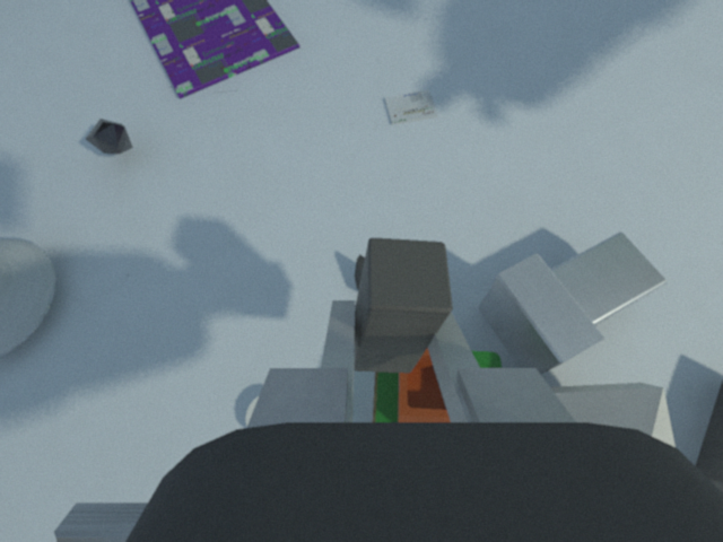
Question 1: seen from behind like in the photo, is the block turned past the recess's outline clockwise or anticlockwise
anticlockwise
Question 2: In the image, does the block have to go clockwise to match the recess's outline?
Yes.
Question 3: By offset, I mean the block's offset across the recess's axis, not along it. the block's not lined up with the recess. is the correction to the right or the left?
to the right
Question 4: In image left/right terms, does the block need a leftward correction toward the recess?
No
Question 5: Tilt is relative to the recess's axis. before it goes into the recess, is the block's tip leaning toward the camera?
no
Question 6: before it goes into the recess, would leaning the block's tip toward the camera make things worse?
no
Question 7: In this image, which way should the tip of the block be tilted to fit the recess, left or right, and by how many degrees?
Right, 9 degrees
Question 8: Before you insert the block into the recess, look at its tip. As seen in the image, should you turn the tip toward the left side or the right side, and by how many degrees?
The right side, 9 degrees
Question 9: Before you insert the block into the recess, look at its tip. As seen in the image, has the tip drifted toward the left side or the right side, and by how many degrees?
The left side, 9 degrees
